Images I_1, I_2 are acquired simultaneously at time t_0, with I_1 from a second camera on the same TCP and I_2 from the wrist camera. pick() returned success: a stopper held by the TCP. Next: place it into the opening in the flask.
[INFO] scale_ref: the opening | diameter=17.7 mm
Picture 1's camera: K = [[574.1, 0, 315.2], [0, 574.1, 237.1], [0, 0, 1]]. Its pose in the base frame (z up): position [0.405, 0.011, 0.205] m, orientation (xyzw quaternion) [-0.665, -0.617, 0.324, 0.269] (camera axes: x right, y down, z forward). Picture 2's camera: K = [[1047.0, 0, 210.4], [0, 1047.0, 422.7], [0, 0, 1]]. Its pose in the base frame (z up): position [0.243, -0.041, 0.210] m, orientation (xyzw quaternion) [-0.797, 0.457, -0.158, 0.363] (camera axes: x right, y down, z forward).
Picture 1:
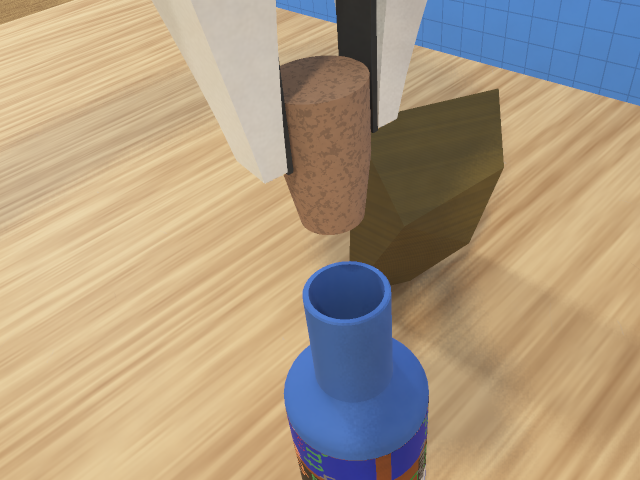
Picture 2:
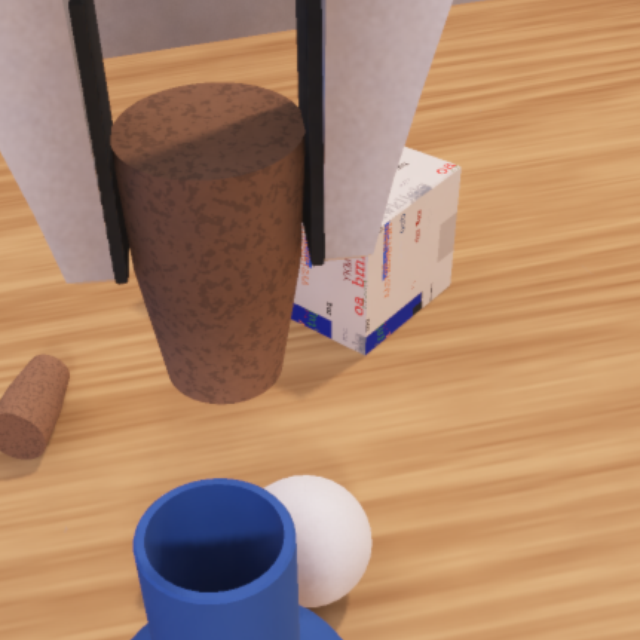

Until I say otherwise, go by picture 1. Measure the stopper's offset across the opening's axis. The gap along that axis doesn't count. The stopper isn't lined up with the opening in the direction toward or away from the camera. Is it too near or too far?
Too near
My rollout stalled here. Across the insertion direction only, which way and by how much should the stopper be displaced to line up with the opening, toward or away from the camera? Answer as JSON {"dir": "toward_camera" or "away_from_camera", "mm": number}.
{"dir": "away_from_camera", "mm": 4}
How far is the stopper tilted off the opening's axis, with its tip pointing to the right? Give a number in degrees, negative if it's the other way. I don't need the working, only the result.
1.1
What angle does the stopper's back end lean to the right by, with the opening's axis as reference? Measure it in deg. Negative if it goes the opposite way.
-1.1
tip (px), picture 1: [332, 214]
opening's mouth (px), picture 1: [346, 290]
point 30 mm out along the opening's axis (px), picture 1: [336, 184]
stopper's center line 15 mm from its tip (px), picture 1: [324, 149]
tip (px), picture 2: [224, 364]
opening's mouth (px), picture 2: [213, 535]
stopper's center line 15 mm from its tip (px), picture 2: [216, 252]
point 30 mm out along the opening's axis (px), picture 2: [191, 352]
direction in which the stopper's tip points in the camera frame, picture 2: [0.07, 0.71, 0.70]
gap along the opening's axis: 26 mm
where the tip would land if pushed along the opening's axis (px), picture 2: [239, 518]
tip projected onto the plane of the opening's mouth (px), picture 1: [341, 303]
